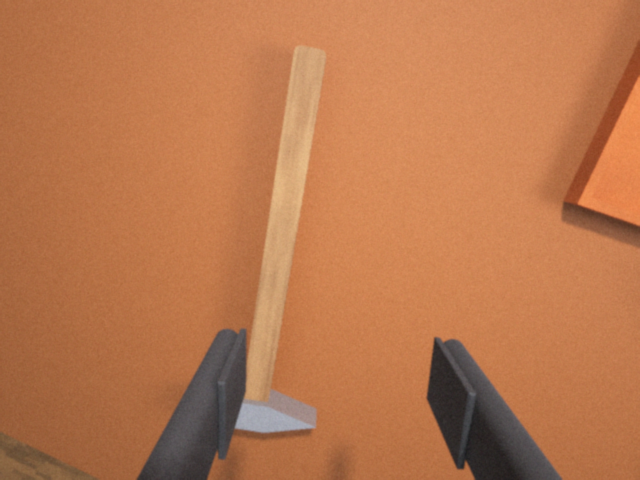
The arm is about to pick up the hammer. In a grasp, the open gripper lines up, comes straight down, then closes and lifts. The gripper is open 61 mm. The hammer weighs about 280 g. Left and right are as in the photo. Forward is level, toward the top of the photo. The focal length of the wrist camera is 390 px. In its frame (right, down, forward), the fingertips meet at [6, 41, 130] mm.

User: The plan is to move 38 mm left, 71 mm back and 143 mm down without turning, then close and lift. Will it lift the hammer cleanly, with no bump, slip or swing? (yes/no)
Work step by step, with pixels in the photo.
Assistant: Open fingertips: [233, 344] and [316, 348]
Their height above the table: 5 mm
Way in: clear.
The fingers overlap it by 11 mm from their tips.
Width at the pads: 23 mm
Once gripped, the pads press on it head-on.
Weight: about 280 g
Center of mass: [254, 382], 28 mm horizontally from the middle of where it's gripped
The pads can hold that.
Answer: yes

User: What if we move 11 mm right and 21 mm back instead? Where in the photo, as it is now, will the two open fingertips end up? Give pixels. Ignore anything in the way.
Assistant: [281, 414] and [457, 421]

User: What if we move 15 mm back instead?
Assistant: [248, 399] and [427, 407]

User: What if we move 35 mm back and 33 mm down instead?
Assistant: [263, 392] and [403, 399]

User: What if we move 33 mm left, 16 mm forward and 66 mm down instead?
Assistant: [200, 258] and [326, 264]
